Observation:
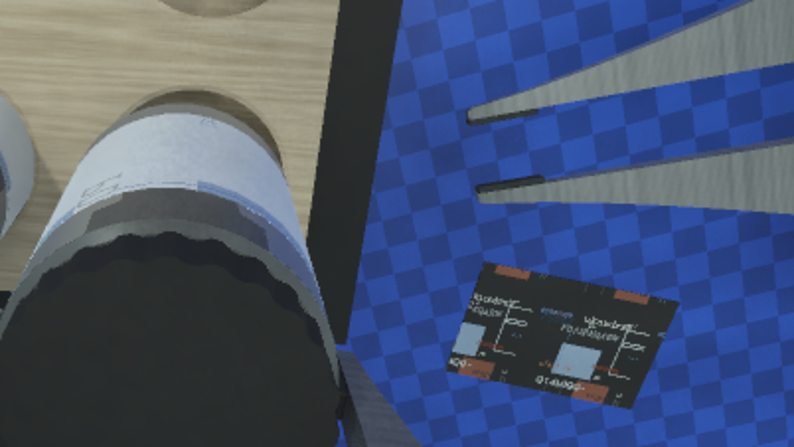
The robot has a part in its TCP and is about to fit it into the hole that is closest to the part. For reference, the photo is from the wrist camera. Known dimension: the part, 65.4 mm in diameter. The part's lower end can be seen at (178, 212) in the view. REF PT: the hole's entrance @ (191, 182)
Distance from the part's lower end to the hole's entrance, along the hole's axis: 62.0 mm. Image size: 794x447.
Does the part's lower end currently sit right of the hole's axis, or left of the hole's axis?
left

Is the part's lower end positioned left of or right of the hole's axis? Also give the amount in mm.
2.5 mm left

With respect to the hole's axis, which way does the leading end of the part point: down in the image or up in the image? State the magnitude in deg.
1° up

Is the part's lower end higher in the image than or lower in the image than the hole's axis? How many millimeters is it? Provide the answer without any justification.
7.6 mm higher
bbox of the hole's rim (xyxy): [101, 90, 283, 267]
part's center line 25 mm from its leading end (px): (176, 241)
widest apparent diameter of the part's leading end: 207 px
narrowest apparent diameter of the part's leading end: 196 px
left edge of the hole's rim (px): (101, 180)
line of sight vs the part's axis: 18°
